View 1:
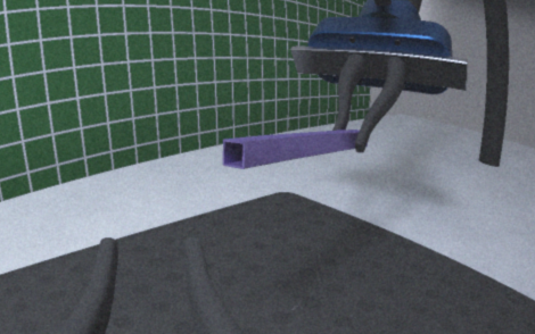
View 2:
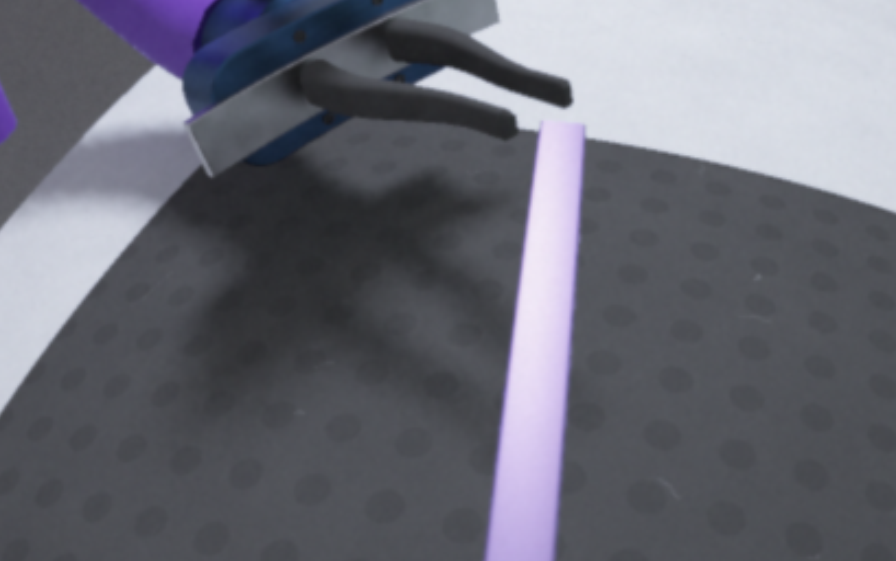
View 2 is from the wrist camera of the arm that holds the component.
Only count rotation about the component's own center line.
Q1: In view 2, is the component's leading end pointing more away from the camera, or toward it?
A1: away

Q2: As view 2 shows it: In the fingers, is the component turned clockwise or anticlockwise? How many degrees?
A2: 0.0°
